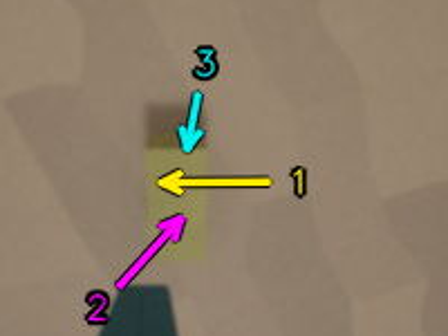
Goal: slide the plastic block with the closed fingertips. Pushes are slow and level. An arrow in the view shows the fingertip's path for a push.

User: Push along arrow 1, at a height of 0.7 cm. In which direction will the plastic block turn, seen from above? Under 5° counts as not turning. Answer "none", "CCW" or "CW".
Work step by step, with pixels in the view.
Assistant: The push goes from (267, 181) to (162, 182).
In the view, it goes mostly left.
The center of mass is at (177, 198).
The push's line passes above the center of mass.
Pushing left, above the center of mass, turns it counterclockwise.
Answer: CCW
